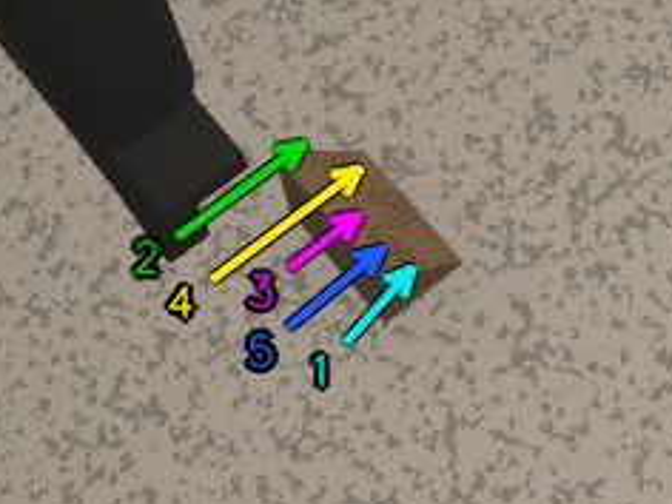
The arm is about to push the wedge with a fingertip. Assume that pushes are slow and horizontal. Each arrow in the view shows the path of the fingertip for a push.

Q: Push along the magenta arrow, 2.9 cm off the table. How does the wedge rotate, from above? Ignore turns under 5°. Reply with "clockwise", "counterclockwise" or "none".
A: none
